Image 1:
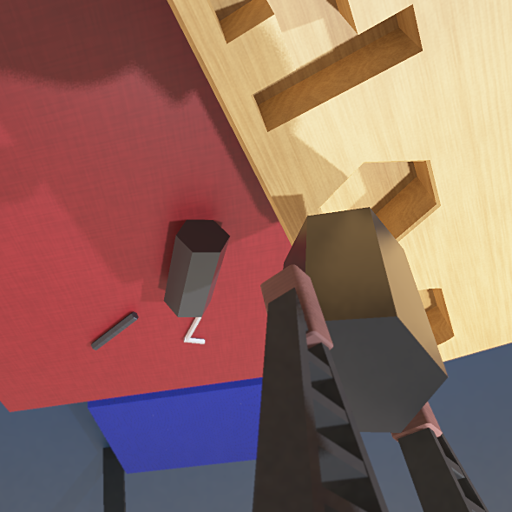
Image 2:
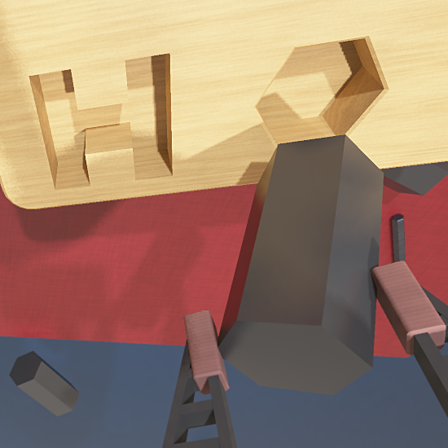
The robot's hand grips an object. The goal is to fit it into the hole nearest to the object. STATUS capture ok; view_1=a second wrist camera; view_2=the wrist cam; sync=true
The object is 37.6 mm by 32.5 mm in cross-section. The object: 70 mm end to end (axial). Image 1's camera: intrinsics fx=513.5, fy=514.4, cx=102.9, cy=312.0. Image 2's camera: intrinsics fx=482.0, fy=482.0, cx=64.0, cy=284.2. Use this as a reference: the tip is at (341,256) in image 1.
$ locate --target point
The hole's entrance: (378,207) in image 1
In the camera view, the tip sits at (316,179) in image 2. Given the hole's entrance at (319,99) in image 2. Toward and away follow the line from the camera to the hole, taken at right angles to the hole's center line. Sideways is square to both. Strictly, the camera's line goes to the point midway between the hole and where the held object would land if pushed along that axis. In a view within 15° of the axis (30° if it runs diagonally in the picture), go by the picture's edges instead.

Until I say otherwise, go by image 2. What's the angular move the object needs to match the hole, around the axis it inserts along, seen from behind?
16 degrees clockwise
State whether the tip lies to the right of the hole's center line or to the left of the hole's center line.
Left
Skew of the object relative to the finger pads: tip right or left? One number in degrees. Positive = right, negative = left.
22
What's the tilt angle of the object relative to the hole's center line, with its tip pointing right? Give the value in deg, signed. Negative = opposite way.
21
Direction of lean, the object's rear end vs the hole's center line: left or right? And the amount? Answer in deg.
Left, 21°
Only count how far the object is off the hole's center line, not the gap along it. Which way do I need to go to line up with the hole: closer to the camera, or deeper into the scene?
Closer to the camera.
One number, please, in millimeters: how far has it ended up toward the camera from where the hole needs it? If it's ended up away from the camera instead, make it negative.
-12.6 mm
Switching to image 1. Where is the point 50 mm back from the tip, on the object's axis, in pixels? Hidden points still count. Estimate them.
(348,333)
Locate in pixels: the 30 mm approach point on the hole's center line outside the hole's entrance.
(408,261)
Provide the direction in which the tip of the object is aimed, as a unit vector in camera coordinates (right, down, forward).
[0.33, -0.50, 0.80]
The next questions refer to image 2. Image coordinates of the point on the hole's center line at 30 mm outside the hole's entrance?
(352,146)
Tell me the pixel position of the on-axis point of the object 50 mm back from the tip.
(296,298)
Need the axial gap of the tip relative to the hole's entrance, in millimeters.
20.3 mm
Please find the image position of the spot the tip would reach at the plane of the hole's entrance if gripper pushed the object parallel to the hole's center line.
(298,147)
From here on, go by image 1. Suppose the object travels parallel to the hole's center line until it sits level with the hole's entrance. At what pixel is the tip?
(326,220)
